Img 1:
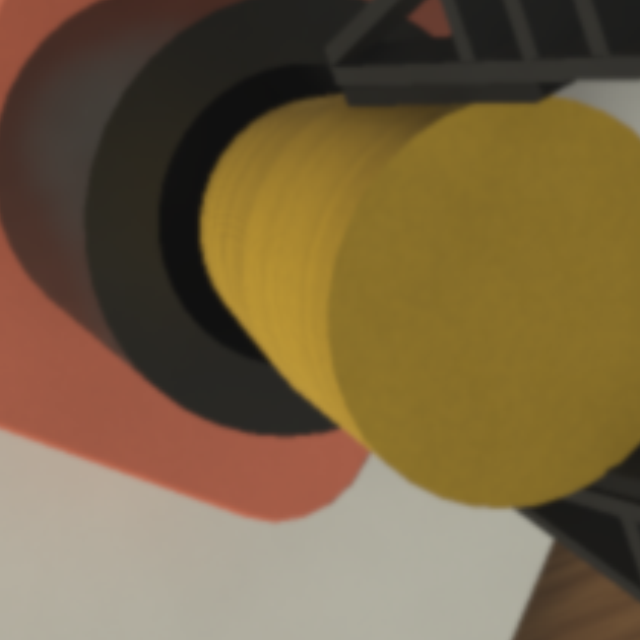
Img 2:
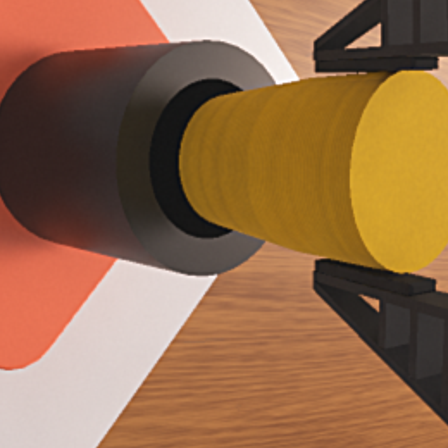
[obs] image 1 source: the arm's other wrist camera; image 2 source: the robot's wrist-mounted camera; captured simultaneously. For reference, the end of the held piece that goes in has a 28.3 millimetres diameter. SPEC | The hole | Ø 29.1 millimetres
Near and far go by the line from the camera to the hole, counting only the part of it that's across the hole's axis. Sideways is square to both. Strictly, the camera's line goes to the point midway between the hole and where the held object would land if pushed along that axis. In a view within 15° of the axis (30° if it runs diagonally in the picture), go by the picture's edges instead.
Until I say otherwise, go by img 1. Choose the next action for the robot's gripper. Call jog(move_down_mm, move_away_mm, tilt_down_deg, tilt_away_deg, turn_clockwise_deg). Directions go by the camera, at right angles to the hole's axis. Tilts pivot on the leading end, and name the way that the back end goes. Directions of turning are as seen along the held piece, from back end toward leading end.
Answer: jog(-0.1, 0.1, 0, 0, 0)
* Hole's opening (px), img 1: (305, 215)
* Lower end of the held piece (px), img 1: (320, 222)
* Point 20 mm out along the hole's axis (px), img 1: (388, 248)
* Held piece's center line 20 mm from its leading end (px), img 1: (408, 258)
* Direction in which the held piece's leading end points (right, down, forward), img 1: [-0.35, -0.11, 0.93]
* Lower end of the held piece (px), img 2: (229, 160)
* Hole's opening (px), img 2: (213, 158)
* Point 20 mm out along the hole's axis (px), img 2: (293, 164)
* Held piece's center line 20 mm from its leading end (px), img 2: (314, 165)
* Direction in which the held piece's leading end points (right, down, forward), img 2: [-0.70, 0.00, 0.71]
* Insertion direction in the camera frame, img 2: [-0.70, -0.01, 0.71]
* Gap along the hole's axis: 0.43 cm
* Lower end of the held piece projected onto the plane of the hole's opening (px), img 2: (213, 158)
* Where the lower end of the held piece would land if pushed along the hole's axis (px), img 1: (303, 216)
